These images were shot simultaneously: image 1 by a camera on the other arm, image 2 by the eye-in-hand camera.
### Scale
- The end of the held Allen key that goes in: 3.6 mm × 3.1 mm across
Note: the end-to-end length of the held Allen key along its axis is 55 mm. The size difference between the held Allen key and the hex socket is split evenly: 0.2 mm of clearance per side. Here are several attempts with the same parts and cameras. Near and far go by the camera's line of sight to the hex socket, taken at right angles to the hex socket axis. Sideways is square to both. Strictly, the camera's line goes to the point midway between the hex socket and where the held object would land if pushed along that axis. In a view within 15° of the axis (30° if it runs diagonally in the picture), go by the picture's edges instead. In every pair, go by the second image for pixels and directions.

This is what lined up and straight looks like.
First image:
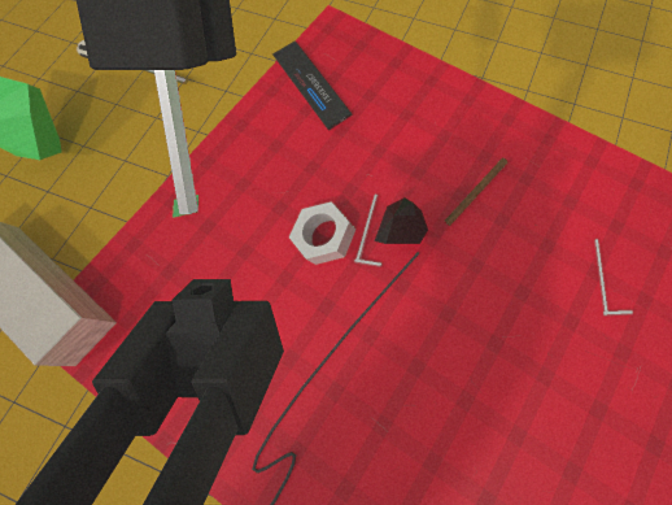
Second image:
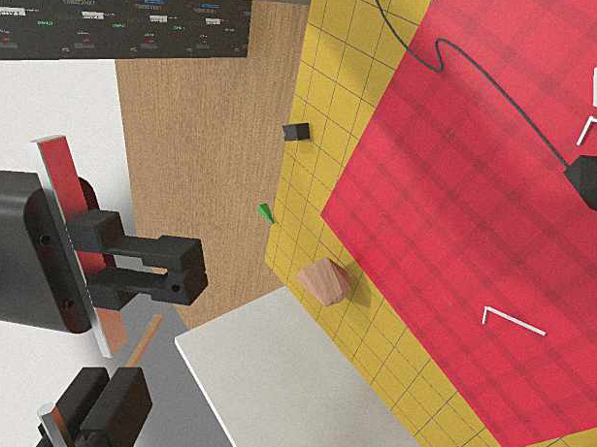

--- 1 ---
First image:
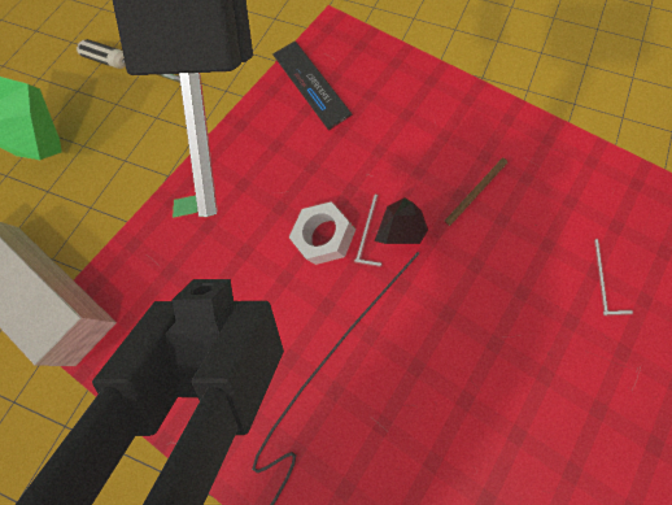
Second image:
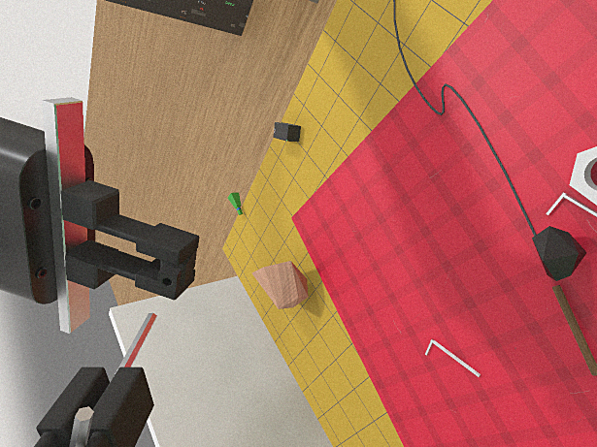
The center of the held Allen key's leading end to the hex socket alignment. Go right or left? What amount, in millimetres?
Left, 2 mm
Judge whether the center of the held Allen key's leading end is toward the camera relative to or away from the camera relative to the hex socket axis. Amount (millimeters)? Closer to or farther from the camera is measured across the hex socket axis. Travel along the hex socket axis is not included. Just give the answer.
Away, 3 mm
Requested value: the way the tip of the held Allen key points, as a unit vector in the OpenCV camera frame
[-0.05, -0.45, 0.89]

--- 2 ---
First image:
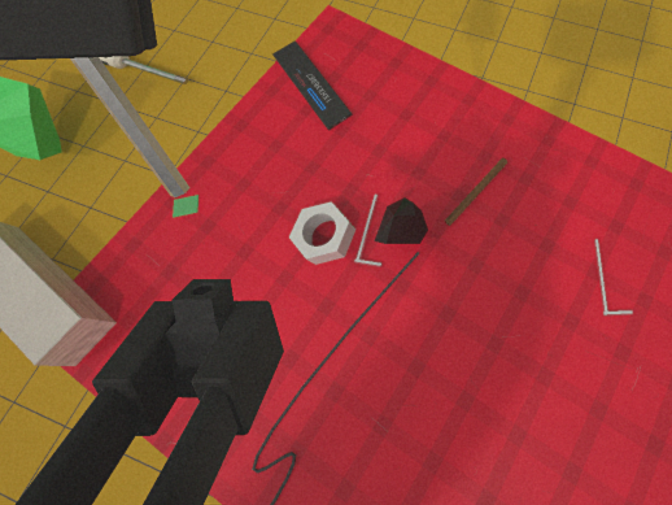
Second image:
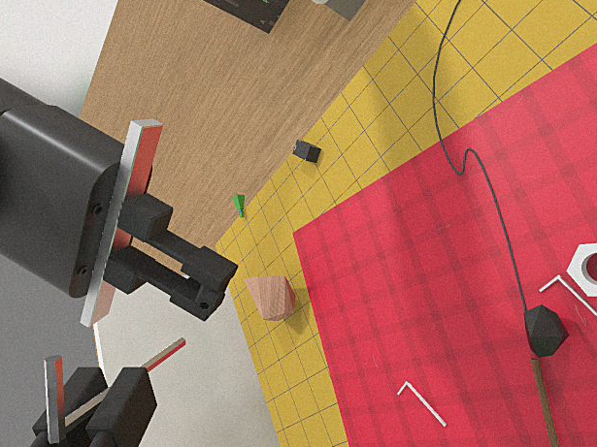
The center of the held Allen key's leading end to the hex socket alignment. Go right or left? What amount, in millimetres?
Right, 1 mm
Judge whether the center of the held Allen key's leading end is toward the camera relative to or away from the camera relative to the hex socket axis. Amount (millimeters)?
0 mm
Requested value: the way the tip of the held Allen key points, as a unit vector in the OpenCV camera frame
[0.20, -0.10, 0.97]

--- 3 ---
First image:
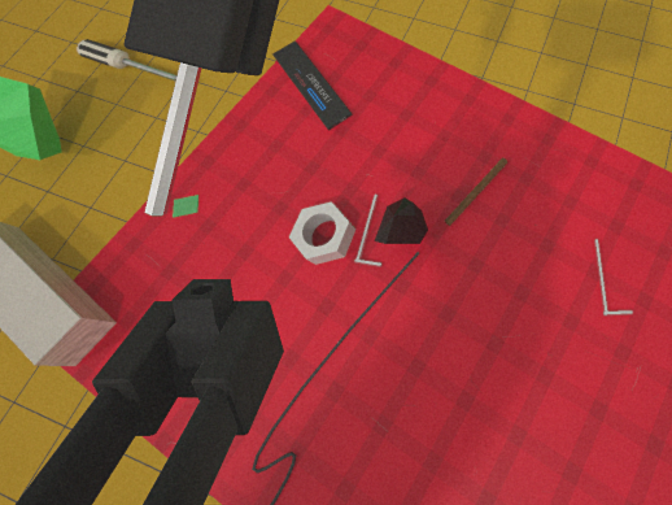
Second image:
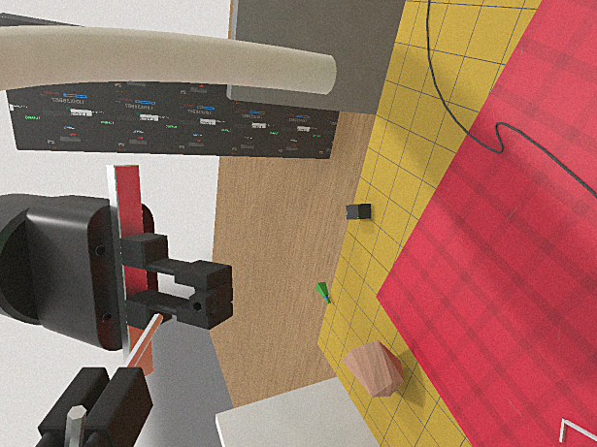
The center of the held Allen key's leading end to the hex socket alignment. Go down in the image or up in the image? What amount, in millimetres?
Down, 5 mm
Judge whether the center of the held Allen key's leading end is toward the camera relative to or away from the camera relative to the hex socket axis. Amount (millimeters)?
Away, 1 mm
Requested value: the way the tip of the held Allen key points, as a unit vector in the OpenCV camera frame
[0.00, -0.44, 0.90]

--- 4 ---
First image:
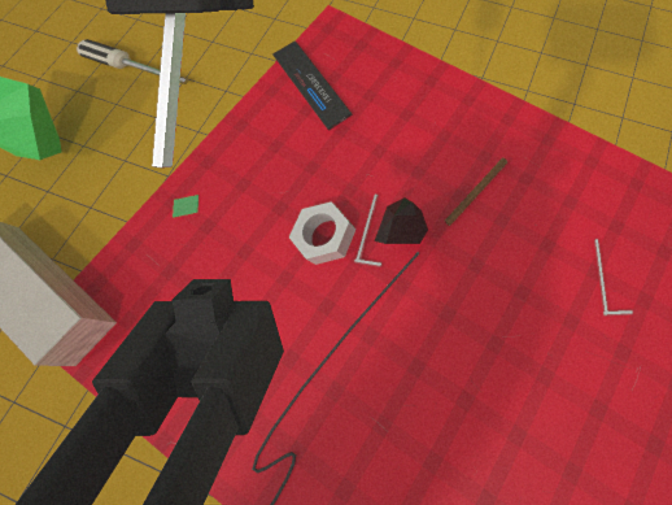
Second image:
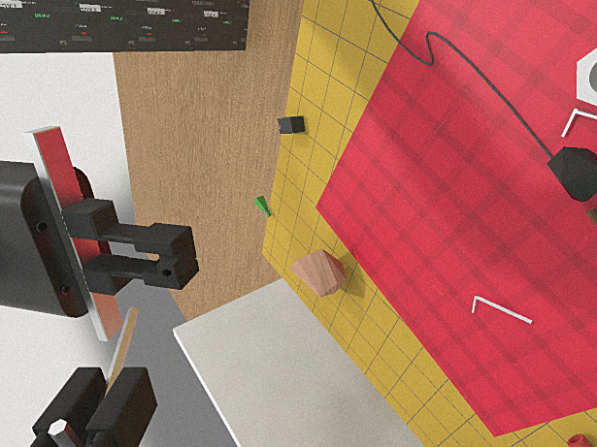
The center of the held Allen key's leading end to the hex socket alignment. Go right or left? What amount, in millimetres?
Right, 3 mm
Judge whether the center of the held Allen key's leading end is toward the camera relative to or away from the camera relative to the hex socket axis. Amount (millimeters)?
Toward, 2 mm
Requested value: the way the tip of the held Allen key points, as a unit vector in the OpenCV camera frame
[-0.19, -0.55, 0.81]
